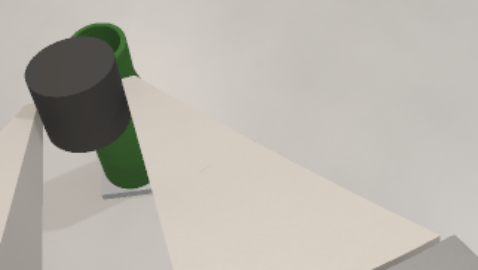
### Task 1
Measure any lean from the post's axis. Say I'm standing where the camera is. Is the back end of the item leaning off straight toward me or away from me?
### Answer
Away
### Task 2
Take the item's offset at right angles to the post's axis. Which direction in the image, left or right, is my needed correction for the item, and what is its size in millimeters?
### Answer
Right, 10.8 mm
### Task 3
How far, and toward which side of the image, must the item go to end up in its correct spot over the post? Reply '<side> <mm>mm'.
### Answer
right 10.8mm
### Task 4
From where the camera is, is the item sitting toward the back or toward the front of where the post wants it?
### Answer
front
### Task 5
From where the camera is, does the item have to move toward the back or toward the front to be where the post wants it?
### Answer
back
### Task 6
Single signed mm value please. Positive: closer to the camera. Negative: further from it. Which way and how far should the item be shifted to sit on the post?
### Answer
-36.7
